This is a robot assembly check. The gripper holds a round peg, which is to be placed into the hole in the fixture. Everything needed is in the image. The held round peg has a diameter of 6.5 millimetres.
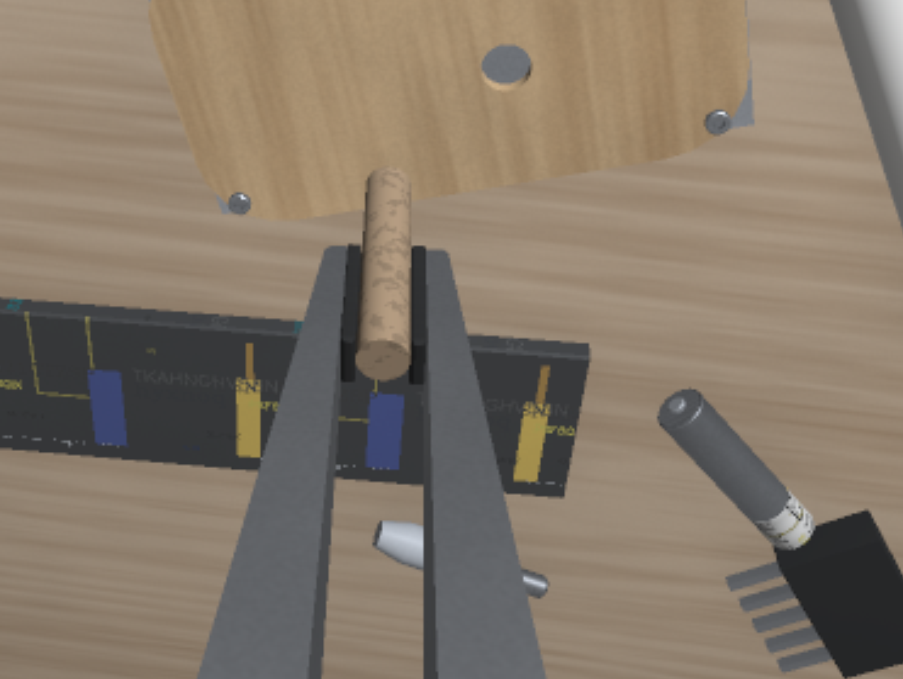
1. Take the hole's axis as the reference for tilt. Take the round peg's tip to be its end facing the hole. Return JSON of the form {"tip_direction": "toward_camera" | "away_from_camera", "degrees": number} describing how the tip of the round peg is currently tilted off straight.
{"tip_direction": "toward_camera", "degrees": 4}
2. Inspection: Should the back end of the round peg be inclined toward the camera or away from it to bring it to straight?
The back end should be inclined 4° toward the camera.
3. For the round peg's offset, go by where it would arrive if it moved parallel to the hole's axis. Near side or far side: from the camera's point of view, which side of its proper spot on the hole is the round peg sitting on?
Far side
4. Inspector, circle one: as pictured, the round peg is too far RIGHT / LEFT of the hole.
Left
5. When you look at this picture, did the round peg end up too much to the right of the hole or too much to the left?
left
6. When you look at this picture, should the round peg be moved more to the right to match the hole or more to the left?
right
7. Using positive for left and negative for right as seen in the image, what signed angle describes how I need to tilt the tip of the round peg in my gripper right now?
-2°
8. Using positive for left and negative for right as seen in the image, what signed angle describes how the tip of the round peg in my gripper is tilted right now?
2°
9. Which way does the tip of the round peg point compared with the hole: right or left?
Left
